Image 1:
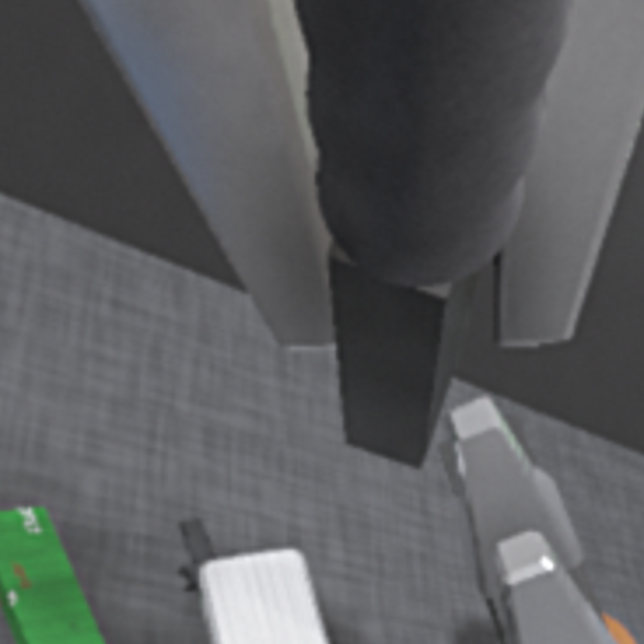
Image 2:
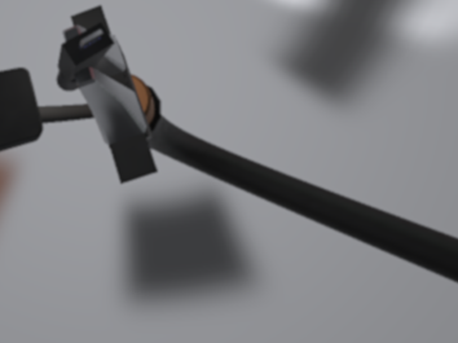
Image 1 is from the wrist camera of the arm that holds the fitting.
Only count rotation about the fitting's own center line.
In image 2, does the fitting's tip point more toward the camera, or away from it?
Toward
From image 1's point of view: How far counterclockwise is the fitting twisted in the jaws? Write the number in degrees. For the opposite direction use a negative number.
-18
